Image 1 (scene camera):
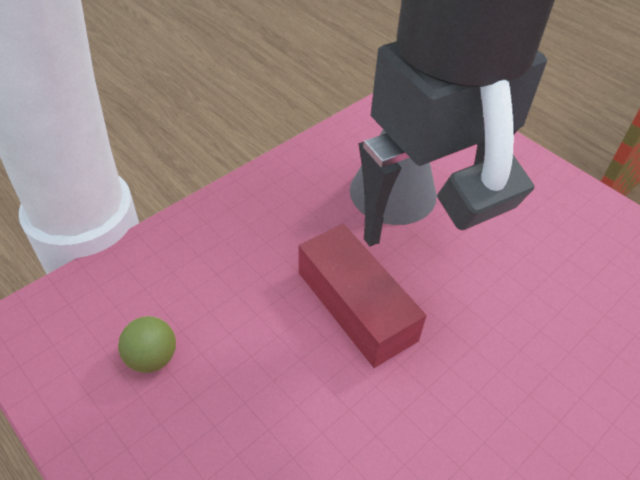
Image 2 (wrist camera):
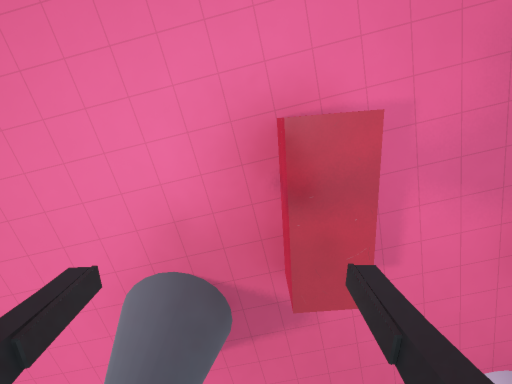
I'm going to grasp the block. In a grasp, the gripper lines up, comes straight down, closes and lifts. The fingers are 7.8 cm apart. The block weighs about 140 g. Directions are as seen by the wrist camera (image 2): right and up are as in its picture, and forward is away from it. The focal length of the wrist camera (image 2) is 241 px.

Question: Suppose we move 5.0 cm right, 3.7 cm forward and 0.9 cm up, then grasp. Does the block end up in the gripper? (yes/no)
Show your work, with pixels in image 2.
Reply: Open fingertips: (258, 229) and (423, 228)
Their height above the table: 3.9 cm
Way in: clear.
Between the pads: nothing. They close 0.3 cm short of it.
Answer: no
